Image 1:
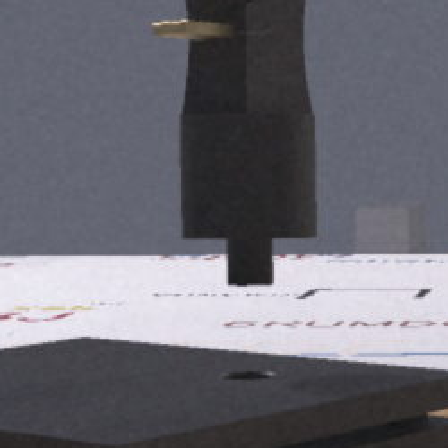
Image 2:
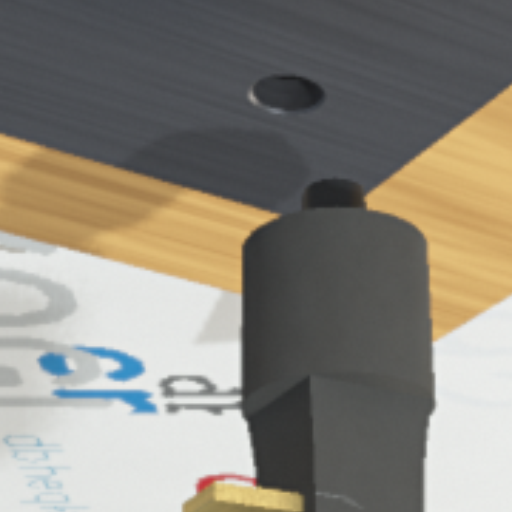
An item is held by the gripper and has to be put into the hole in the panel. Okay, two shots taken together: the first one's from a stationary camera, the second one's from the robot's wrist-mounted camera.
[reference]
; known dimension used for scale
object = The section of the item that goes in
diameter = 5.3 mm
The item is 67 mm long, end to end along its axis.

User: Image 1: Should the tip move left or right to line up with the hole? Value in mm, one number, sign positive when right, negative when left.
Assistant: -0.5
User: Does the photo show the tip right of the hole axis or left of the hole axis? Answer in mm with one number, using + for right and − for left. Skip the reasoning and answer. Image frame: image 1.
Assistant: 0.5
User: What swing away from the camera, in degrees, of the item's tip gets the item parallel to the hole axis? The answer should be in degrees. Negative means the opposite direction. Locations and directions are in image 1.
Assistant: 3
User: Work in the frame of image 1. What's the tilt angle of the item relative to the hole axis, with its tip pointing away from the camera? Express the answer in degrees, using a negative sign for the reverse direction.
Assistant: -3
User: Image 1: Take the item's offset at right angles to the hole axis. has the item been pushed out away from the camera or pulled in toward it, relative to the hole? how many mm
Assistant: pushed out away from the camera, 4.3 mm
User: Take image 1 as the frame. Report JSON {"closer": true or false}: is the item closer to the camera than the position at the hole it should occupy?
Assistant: {"closer": false}
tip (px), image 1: (250, 285)
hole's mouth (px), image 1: (247, 375)
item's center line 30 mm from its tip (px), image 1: (246, 16)
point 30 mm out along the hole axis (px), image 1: (241, 102)
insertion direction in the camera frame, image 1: [0.01, 1.00, 0.10]
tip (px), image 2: (333, 193)
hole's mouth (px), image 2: (287, 95)
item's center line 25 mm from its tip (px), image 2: (340, 485)
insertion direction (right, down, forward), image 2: [0.00, -0.86, 0.51]
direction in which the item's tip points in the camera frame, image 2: [-0.06, -0.86, 0.51]
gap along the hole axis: 9.6 mm
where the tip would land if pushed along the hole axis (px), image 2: (337, 94)
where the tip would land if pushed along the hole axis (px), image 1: (252, 369)
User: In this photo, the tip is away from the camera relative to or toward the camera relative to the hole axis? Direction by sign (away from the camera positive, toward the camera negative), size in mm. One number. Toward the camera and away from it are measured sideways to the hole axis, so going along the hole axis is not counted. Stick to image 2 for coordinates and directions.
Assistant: -0.6
